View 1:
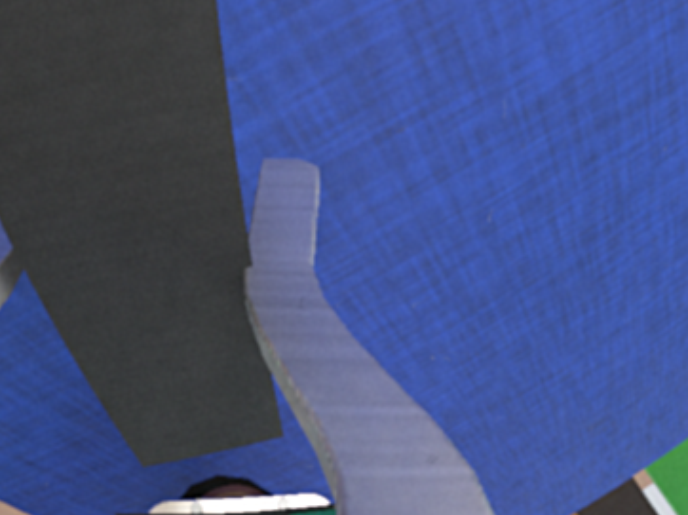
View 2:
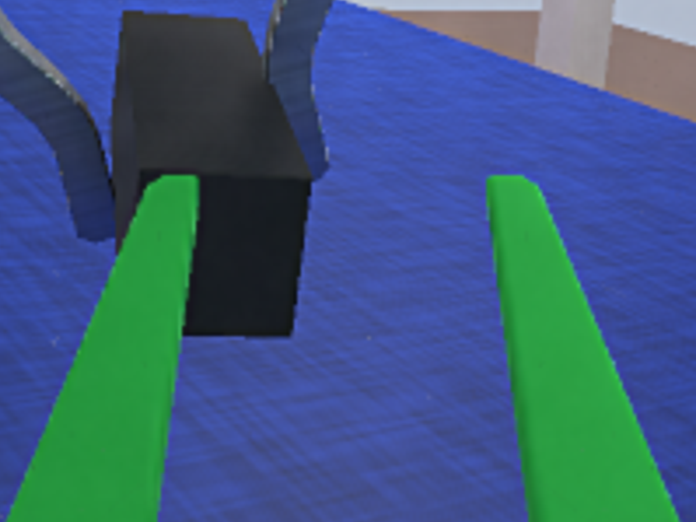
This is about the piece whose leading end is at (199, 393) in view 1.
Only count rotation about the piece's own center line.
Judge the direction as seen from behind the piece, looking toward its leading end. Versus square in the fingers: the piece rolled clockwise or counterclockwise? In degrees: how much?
counterclockwise, 20°
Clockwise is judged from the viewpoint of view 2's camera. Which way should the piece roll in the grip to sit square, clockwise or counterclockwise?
counterclockwise
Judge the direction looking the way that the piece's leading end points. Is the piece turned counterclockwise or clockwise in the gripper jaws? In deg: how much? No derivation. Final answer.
counterclockwise, 20°
